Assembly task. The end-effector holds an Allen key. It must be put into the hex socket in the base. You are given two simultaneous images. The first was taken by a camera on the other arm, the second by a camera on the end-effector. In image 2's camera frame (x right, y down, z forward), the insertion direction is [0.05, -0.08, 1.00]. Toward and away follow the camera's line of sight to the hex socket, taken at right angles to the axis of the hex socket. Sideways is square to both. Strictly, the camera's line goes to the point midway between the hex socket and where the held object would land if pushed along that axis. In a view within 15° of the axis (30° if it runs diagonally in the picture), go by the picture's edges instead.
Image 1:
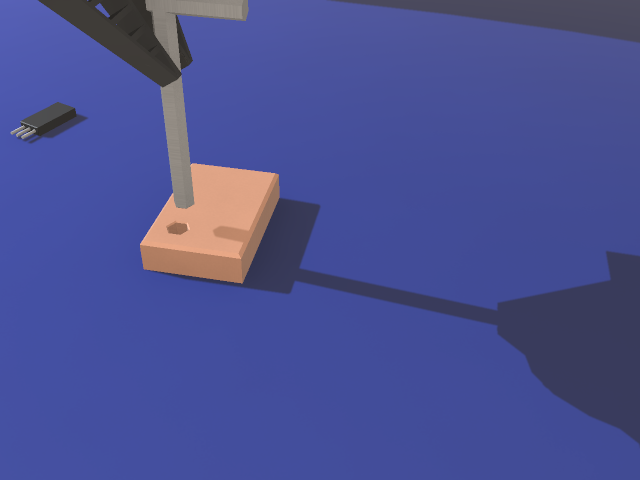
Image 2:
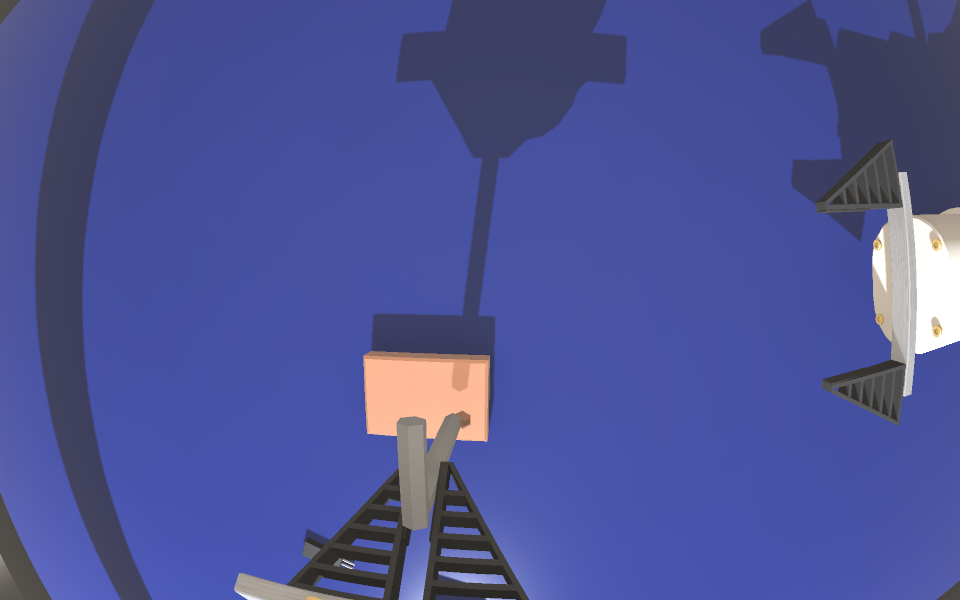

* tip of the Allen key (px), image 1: (184, 203)
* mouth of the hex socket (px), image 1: (178, 227)
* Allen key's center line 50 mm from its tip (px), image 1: (169, 72)
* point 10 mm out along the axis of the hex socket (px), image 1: (175, 204)
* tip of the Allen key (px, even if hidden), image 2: (453, 421)
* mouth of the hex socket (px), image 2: (462, 419)
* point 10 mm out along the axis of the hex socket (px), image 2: (459, 427)
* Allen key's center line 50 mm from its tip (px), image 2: (431, 473)
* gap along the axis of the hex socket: 0.9 cm
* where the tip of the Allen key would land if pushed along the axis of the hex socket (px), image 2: (456, 414)
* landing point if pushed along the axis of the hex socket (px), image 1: (186, 224)
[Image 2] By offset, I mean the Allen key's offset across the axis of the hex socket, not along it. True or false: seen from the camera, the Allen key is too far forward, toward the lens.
True
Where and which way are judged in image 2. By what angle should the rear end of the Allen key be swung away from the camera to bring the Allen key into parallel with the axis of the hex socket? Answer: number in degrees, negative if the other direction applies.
0
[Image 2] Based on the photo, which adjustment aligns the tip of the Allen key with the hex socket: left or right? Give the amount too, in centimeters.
right, 0.3 cm
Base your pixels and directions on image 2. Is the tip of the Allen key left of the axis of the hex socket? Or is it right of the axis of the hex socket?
left
